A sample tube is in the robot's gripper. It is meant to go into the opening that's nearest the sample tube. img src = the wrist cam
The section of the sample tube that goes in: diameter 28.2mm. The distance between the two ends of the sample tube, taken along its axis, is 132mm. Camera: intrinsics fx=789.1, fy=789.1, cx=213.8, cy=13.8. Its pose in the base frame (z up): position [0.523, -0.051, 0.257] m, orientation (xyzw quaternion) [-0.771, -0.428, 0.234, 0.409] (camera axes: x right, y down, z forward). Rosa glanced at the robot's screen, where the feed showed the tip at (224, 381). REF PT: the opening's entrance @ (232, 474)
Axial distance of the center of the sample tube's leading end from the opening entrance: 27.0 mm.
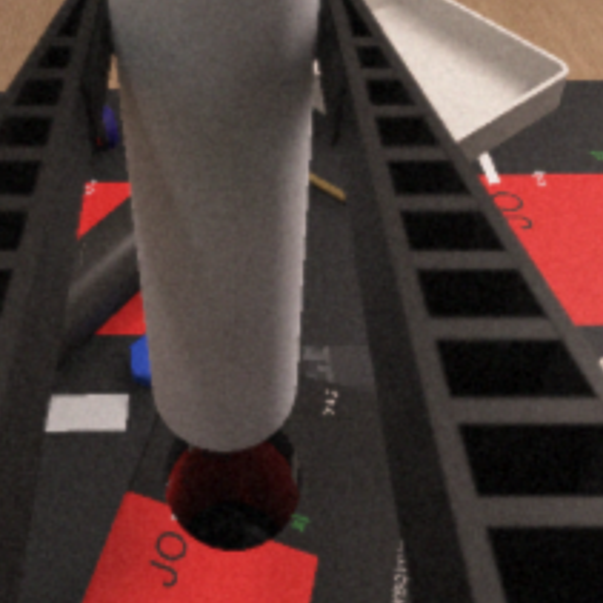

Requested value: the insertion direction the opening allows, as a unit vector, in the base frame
[0.00, 0.00, -1.00]
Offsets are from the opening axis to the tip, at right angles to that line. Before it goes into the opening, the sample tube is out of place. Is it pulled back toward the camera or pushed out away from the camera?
Pushed out
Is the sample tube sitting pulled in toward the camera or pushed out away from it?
Pushed out away from the camera, 4.5 mm.
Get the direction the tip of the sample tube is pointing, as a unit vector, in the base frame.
[0.02, 0.00, -1.00]
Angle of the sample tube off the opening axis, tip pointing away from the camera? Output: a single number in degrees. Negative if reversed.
-0.9
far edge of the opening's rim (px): (232, 408)
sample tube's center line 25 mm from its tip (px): (222, 300)
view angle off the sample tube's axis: 32.1 degrees
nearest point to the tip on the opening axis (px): (232, 403)
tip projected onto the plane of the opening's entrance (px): (224, 453)
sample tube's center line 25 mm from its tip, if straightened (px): (223, 302)
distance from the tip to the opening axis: 0.47 cm
